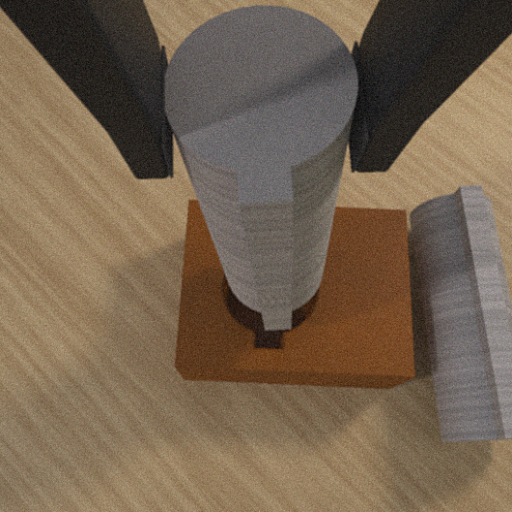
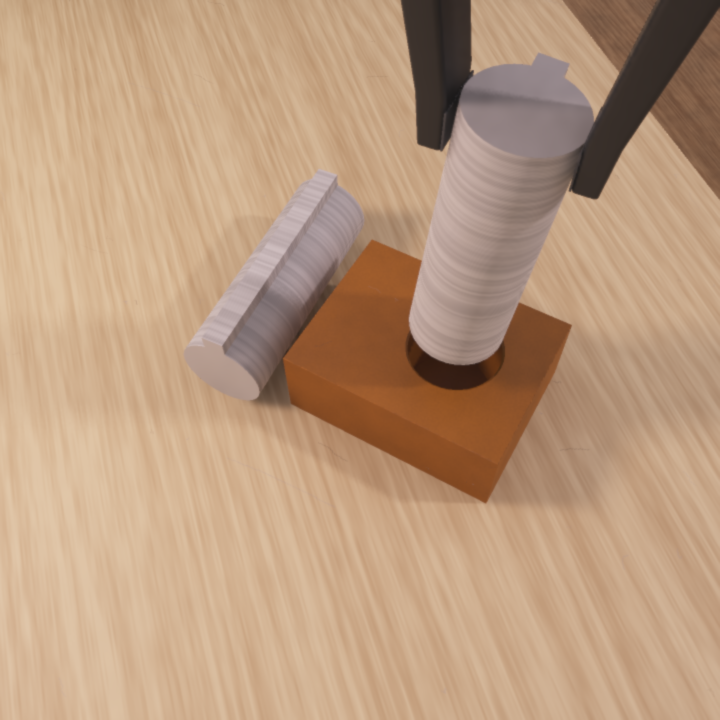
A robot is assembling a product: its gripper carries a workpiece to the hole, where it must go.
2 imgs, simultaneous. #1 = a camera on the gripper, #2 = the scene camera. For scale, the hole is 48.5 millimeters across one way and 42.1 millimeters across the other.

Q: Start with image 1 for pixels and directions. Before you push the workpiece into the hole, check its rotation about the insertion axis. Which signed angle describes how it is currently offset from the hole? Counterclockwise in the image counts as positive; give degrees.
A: +5°
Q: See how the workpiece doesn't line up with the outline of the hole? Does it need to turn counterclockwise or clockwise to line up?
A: clockwise
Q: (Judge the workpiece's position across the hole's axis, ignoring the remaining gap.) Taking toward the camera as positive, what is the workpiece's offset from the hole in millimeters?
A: -2 mm
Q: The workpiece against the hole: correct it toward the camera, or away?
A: toward the camera
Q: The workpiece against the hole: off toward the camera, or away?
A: away
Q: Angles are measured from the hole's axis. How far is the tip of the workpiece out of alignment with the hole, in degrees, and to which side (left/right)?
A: 5 degrees, right
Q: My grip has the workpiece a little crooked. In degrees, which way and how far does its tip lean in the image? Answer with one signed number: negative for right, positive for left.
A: -5°
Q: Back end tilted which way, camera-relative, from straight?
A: Toward the camera.
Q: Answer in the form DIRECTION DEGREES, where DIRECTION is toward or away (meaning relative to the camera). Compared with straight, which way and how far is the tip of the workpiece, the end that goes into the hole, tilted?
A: away 2
